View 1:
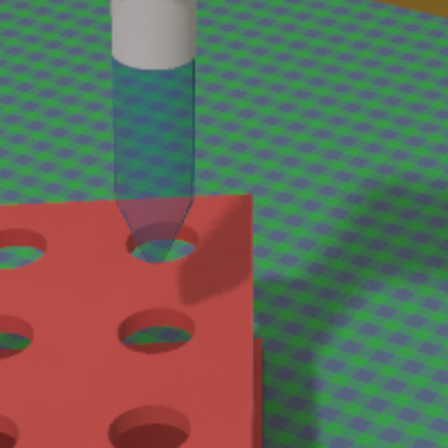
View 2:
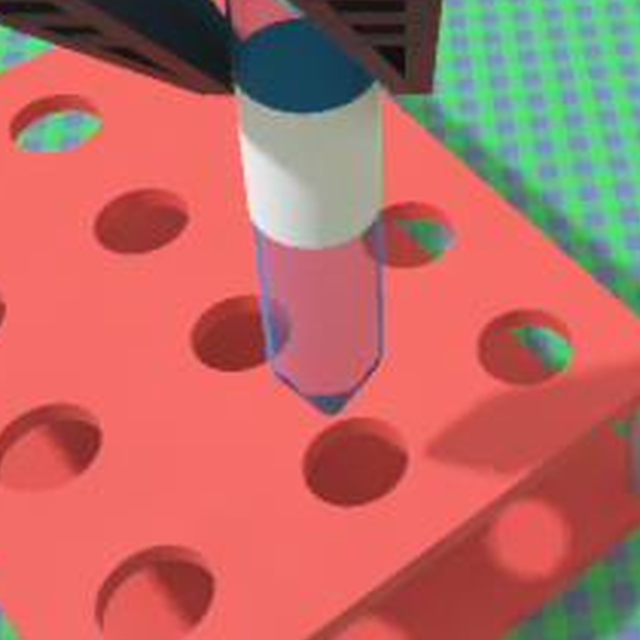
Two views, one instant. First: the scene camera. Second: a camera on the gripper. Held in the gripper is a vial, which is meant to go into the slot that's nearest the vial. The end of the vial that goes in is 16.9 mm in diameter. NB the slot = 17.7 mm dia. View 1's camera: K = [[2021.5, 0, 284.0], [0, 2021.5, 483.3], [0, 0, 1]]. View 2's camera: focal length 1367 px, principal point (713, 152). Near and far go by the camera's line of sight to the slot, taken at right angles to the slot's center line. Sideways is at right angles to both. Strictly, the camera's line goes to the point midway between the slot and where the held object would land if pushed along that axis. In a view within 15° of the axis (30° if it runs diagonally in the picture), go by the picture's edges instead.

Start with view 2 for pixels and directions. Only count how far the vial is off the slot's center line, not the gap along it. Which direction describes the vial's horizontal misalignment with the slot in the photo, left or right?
Left
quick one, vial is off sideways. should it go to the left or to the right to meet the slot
to the right
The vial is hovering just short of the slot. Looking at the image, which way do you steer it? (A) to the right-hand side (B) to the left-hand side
A
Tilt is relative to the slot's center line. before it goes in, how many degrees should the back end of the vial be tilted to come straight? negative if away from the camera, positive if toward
-3°
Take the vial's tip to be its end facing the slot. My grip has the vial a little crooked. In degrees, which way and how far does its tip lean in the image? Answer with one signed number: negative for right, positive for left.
5°
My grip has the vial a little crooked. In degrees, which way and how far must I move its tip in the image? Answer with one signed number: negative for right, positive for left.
-5°
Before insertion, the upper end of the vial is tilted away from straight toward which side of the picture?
Right
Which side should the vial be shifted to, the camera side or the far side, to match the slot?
The far side, 3 mm.
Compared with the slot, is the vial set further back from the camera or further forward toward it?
Further forward
